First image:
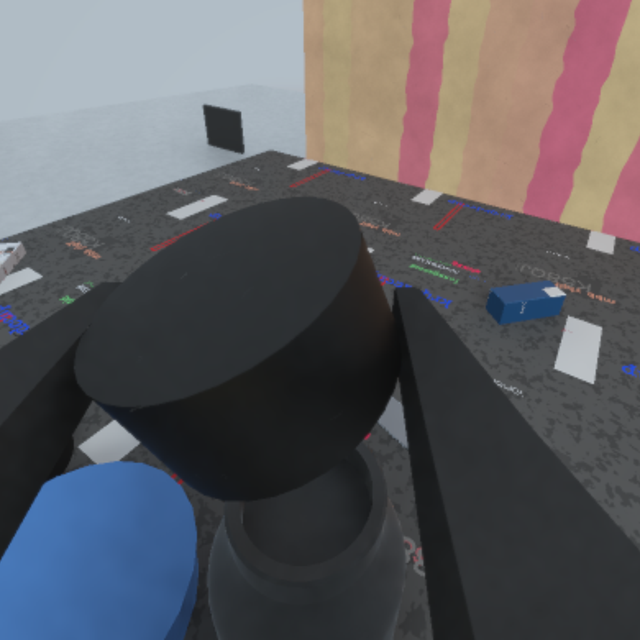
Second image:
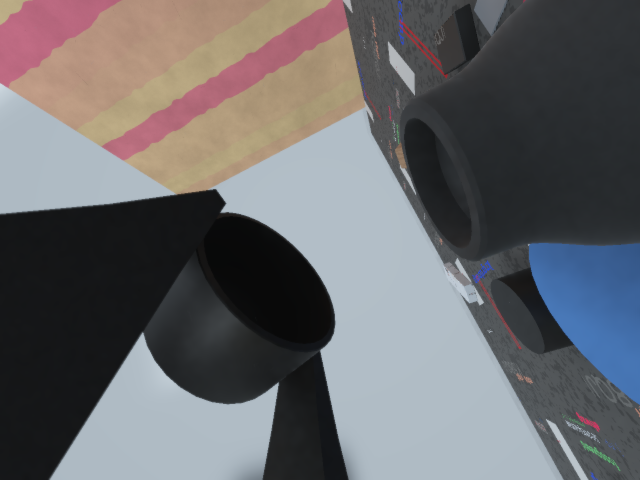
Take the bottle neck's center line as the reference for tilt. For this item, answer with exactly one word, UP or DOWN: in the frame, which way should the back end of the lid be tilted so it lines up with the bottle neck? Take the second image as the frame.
UP

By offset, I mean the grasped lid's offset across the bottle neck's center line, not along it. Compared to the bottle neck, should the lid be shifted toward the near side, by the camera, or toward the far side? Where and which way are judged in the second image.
Toward the far side, 1.6 mm.

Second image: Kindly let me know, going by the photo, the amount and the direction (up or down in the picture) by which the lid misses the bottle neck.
Down, 5.2 mm

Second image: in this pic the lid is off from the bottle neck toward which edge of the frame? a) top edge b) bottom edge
b

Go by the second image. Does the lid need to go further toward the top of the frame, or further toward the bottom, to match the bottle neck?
Further toward the top

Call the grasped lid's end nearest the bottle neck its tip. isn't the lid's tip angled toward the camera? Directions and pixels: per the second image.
yes
